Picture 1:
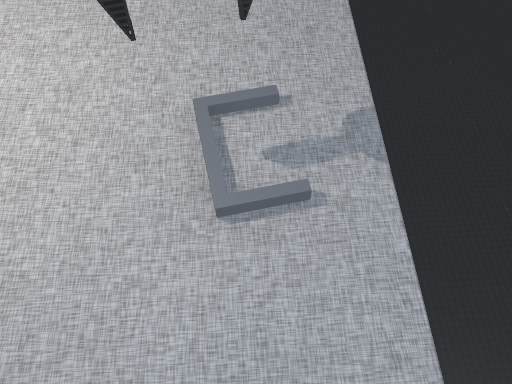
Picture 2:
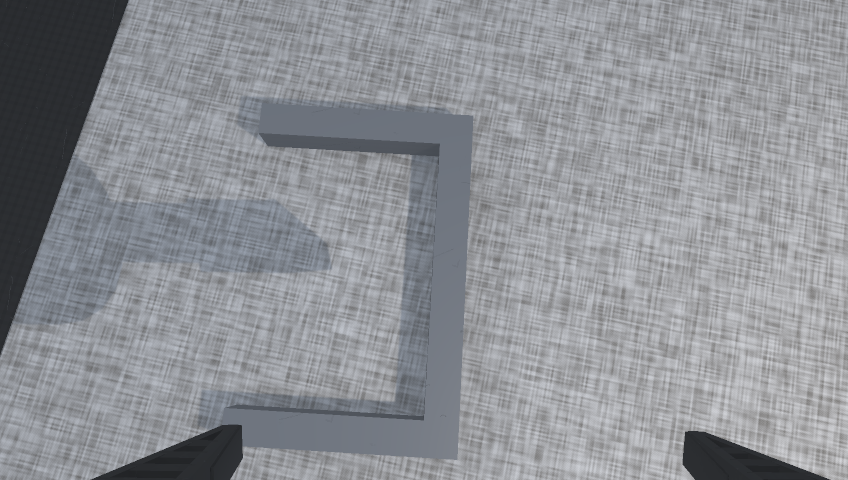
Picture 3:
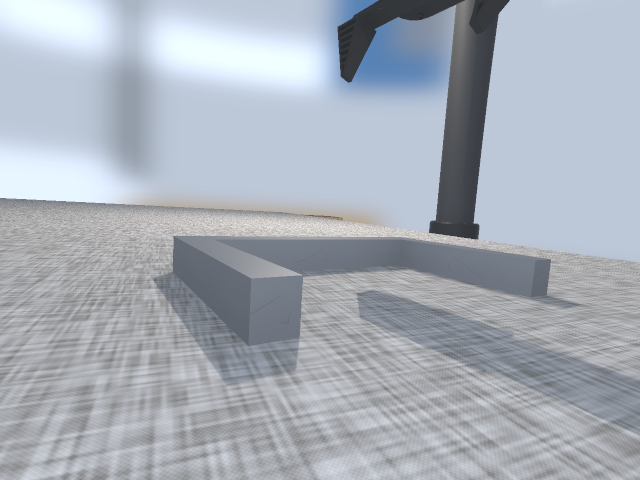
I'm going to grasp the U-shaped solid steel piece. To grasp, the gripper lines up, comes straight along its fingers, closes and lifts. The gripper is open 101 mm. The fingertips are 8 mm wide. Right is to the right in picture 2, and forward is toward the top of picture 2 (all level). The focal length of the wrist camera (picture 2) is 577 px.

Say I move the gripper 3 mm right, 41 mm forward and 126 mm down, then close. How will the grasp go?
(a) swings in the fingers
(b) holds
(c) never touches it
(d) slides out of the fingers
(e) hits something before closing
b

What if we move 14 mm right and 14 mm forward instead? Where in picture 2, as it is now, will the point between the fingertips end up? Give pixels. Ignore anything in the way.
[521, 380]

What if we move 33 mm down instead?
[454, 427]

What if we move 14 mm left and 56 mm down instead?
[408, 418]
